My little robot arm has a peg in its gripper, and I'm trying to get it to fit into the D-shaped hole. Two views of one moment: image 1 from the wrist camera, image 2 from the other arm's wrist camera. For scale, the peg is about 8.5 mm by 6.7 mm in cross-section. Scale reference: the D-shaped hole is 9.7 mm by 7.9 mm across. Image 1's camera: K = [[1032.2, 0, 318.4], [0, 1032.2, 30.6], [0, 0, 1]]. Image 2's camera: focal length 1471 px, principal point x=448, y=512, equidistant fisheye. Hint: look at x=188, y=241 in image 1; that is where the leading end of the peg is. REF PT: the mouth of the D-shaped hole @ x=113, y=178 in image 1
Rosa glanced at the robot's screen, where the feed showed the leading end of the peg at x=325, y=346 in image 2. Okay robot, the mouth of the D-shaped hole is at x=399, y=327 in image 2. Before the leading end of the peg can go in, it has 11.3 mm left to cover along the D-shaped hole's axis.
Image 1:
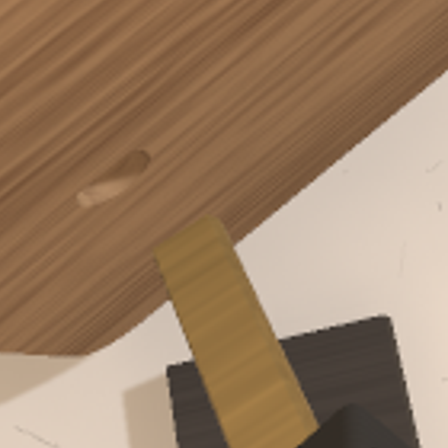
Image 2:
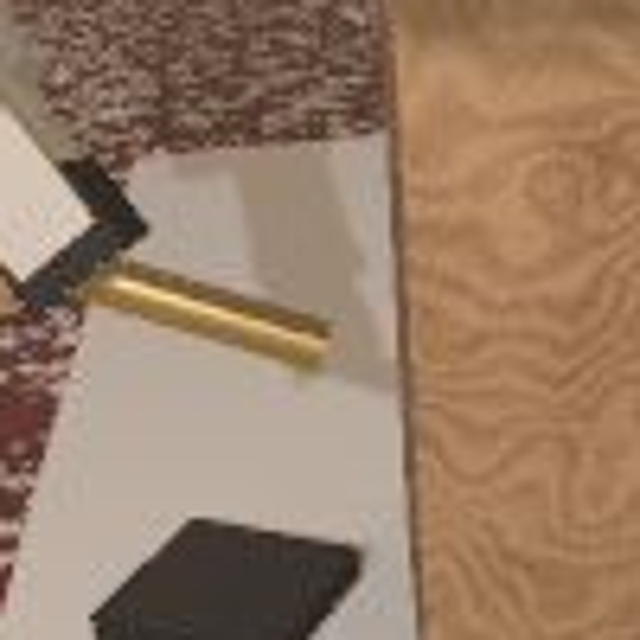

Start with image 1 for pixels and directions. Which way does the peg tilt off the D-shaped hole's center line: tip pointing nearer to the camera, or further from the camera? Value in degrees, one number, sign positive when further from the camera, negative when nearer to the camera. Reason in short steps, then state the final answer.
If it were straight, the peg would be seen about 72° from end-on
It's seen about 53° from end-on
Its back end leans 72 - 53 = 19° nearer to the camera, so its tip points further from the camera
Answer: 19
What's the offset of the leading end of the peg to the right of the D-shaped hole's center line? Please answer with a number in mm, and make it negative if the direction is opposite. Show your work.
Tip at x=188, y=241, D-shaped hole at x=113, y=178
Gap along the axis ≈ 11.3 mm
Pushed straight in, it lands at x=135, y=165
Its miss has a component of 25.3 px to the right
Scale that way ≈ 8.89 px/mm
Offset = 25.3 / 8.89 = 2.8 mm
Answer: 2.8
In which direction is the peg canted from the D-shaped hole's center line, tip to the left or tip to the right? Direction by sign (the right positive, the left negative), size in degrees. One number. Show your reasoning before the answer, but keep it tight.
Tip at x=188, y=241
20 mm back along its center line: x=254, y=392
If it were straight, that would be at x=293, y=391
The difference has a component of 32.8 px to the left
At about 10.13 px/mm, that's 32.8 / 10.13 = 3.2 mm
Its back end leans asin(3.2 / 20) = 9° that way, so its tip points to the right
Answer: 9
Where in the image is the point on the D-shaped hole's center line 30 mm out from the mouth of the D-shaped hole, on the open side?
x=264, y=398
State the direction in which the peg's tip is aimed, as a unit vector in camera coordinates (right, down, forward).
[-0.41, -0.60, 0.69]
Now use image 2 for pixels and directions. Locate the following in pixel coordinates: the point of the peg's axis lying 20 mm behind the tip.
x=198, y=306
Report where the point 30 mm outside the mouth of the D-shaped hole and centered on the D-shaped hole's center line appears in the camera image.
x=202, y=341
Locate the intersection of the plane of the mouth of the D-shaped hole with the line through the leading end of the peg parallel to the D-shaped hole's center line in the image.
x=400, y=341
